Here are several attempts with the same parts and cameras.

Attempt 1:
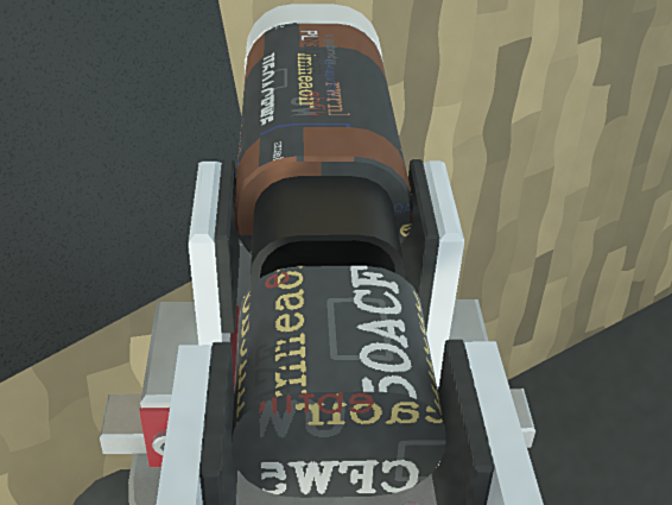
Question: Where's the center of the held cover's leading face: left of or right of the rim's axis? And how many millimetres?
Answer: 0.0 mm
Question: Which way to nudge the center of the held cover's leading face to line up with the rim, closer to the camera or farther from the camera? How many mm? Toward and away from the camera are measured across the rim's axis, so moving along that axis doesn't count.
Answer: 0.0 mm
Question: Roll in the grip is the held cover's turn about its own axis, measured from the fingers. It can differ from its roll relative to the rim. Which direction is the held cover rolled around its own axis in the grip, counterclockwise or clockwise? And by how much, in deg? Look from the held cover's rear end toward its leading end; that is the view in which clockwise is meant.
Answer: 0.0 degrees
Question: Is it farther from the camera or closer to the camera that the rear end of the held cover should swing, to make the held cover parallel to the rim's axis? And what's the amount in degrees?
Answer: 0.0 degrees
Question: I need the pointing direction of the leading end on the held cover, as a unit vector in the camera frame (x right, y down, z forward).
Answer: [-0.04, -0.61, 0.79]

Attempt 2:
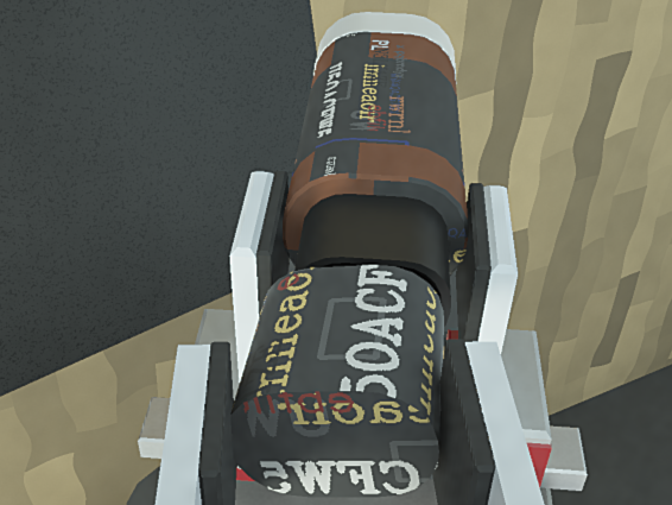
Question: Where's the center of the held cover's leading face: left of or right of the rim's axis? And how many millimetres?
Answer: Left, 2.4 mm
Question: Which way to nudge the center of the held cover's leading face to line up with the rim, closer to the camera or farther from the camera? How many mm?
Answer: Closer, 0.4 mm
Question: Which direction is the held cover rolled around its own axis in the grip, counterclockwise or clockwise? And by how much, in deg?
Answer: Counterclockwise, 10.4 degrees
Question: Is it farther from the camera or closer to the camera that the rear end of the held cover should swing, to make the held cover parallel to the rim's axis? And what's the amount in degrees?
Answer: Closer, 0.3 degrees
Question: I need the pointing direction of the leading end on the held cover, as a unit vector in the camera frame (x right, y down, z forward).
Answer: [0.13, -0.61, 0.78]

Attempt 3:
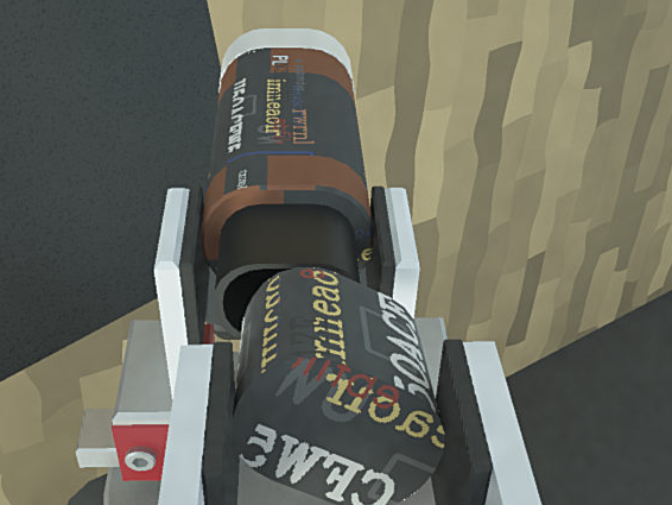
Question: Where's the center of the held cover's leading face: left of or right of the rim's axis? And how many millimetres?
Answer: Right, 6.4 mm
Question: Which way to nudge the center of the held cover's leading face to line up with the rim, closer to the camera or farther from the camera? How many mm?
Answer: Farther, 3.3 mm
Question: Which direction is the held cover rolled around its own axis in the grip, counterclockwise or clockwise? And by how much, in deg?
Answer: Clockwise, 26.6 degrees
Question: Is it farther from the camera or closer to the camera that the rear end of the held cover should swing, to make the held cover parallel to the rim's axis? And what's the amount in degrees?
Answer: Farther, 11.6 degrees
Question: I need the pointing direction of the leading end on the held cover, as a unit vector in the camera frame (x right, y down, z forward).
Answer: [-0.03, -0.44, 0.90]

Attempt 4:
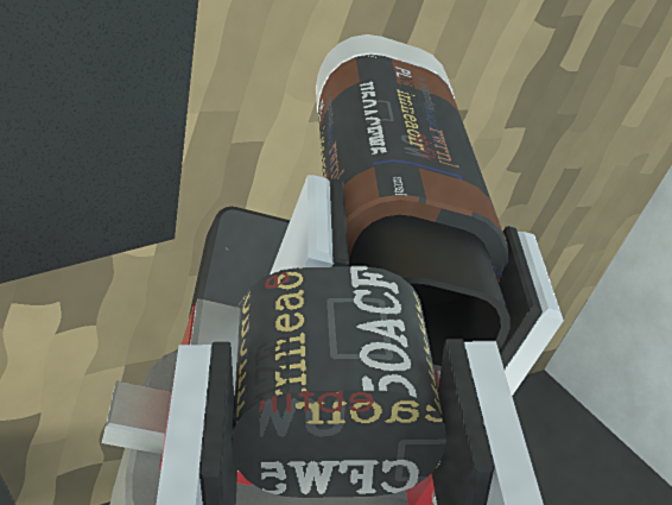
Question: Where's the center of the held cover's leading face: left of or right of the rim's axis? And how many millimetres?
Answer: Left, 14.9 mm
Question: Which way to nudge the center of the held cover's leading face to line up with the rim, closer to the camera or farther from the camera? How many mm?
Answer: Farther, 7.3 mm
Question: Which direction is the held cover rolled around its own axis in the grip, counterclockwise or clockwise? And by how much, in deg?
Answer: 0.0 degrees
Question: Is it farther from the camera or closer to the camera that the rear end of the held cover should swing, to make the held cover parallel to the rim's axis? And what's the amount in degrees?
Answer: 0.0 degrees
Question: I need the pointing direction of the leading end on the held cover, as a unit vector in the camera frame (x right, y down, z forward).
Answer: [-0.04, -0.60, 0.80]

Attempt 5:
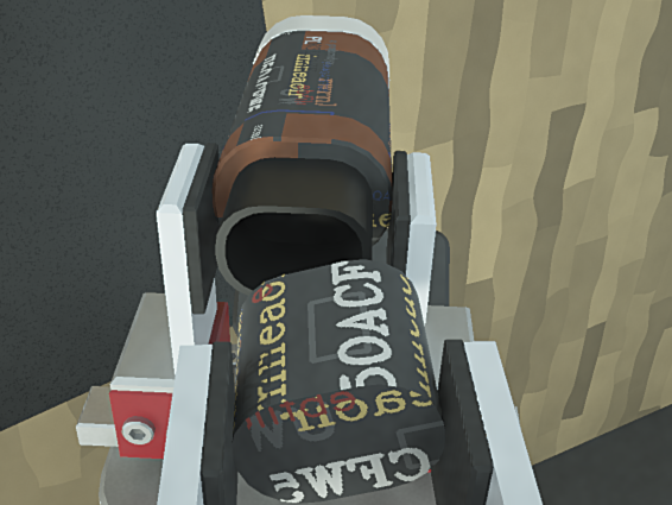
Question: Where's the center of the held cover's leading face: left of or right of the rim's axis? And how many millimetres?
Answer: Right, 6.4 mm
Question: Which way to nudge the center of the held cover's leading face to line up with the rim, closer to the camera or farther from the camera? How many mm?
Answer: Closer, 4.4 mm
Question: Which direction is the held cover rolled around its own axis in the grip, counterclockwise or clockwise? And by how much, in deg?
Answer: Counterclockwise, 15.4 degrees
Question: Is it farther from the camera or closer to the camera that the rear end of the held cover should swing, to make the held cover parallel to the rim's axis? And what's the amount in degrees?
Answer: Closer, 4.4 degrees
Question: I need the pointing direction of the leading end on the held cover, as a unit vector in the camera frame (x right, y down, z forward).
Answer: [-0.04, -0.61, 0.79]

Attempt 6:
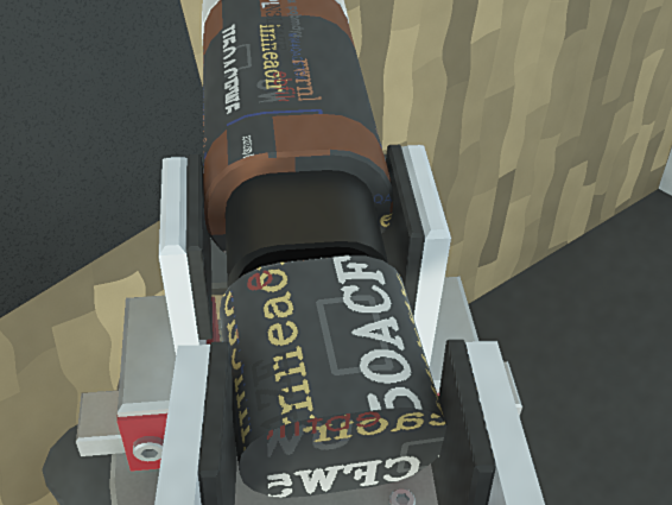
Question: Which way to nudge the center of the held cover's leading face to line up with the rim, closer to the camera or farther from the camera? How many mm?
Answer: Farther, 0.1 mm
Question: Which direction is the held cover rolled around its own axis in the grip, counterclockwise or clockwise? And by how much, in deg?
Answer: Clockwise, 0.8 degrees
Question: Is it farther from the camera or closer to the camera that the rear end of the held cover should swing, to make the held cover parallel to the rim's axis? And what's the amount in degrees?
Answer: Closer, 6.3 degrees
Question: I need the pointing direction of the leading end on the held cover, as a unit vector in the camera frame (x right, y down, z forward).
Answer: [-0.18, -0.74, 0.64]

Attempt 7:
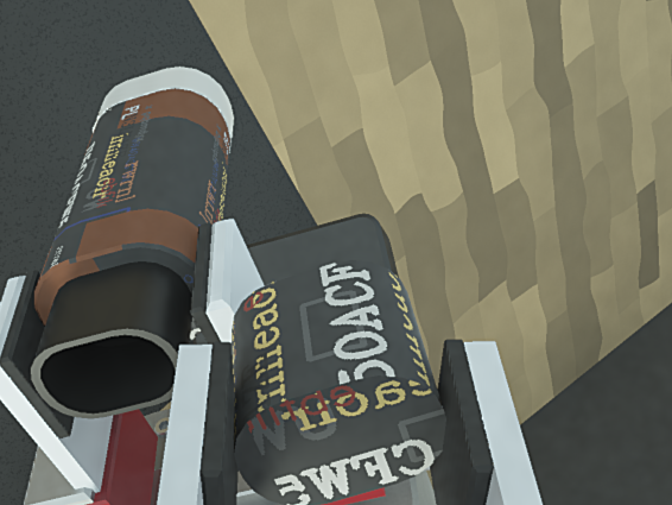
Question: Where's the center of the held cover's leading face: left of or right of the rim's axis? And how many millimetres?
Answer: Right, 30.8 mm
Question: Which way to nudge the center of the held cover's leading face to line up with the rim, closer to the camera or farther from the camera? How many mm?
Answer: Farther, 16.4 mm
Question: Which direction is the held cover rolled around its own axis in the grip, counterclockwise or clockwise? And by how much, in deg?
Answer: Counterclockwise, 17.9 degrees
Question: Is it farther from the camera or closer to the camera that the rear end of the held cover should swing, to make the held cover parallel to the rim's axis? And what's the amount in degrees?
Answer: Farther, 3.4 degrees
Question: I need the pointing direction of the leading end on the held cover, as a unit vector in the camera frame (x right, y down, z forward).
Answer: [-0.10, -0.57, 0.82]
